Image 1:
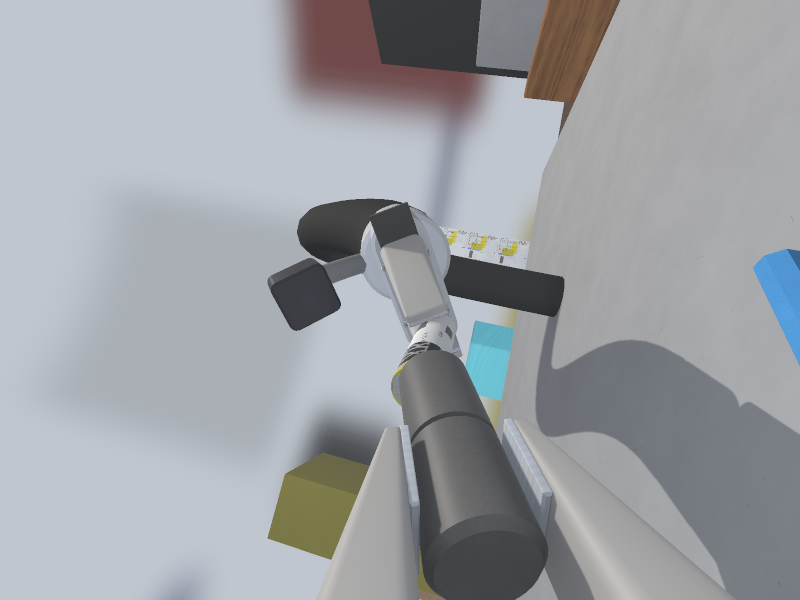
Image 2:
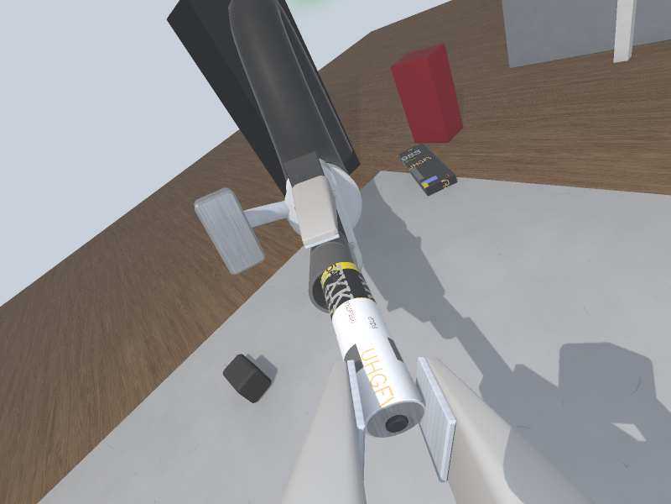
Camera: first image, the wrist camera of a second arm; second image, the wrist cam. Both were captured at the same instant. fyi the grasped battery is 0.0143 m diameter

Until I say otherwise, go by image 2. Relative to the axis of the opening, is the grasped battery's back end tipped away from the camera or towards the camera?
Away
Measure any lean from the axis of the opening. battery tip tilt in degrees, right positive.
-7
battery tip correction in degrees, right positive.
7
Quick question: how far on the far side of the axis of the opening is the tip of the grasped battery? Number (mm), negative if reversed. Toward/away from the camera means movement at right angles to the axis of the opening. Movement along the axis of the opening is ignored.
-5.2
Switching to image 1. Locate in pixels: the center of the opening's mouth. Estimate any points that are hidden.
(433, 381)
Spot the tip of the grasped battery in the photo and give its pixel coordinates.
(415, 389)
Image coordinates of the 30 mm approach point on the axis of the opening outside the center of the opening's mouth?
(419, 333)
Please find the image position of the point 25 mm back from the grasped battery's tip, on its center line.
(428, 353)
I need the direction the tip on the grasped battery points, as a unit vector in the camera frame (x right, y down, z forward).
[-0.22, 0.26, -0.94]
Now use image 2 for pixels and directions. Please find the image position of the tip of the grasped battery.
(341, 278)
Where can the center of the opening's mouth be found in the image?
(334, 290)
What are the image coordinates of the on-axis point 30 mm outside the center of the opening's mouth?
(341, 341)
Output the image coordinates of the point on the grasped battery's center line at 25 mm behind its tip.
(362, 333)
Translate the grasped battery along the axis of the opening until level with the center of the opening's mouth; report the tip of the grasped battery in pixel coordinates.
(340, 276)
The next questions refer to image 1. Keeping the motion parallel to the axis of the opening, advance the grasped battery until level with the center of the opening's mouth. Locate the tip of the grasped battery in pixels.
(416, 394)
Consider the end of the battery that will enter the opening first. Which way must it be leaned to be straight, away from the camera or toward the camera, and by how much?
Away from the camera, 8°
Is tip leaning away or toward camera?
toward
